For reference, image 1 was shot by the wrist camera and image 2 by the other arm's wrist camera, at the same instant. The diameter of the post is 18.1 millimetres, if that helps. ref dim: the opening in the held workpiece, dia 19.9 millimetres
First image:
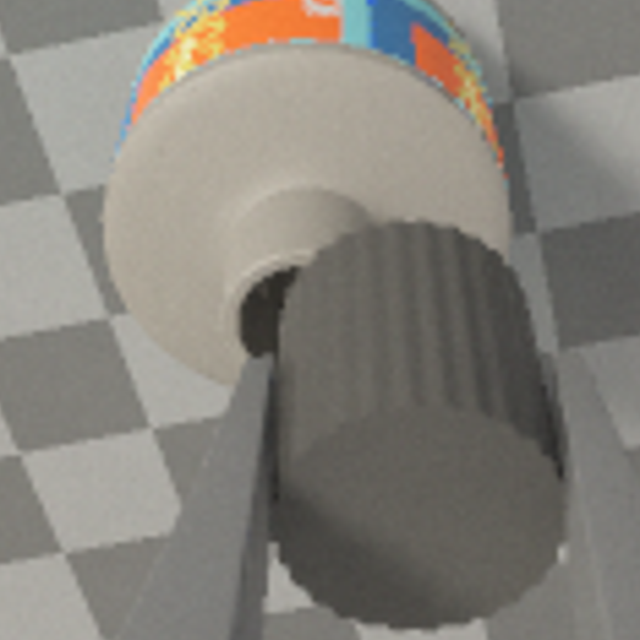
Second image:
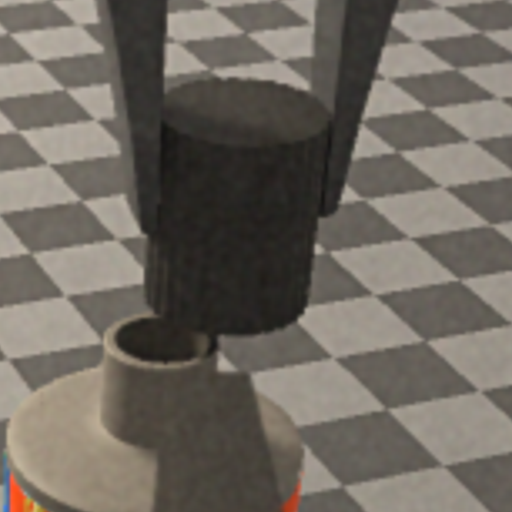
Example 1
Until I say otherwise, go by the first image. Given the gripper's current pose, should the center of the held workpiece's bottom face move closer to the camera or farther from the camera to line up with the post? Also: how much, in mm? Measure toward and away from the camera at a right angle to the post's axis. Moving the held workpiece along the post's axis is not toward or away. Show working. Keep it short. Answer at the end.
The first image: leading end at [405, 326], post at [305, 324]
The second image: leading end at [225, 296], post at [161, 339]
Let g be the gap along the axis, d the offset away from the first image's camera, and s the offset to the right in the first image
s ≈ 10.4 mm
In the first image it looks 0.0 mm out along the axis: 0.55 g + 0.83 d - 0.05 s = 0.0
In the second image it looks 7.4 mm out along the axis: 0.87 g - 0.48 d + 0.12 s = 7.4
Solving: g = 5.4 mm, d = -3.0 mm
Answer: 3.0 mm farther
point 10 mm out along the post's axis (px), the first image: [304, 378]
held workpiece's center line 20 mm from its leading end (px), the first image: [414, 446]
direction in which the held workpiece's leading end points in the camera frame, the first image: [-0.04, -0.53, 0.85]
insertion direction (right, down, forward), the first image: [-0.04, -0.53, 0.85]
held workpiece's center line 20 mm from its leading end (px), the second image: [236, 178]
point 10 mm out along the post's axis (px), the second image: [166, 282]
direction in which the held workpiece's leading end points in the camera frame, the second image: [0.00, 0.82, 0.58]
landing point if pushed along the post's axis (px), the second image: [222, 326]
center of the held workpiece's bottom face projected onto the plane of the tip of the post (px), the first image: [403, 298]
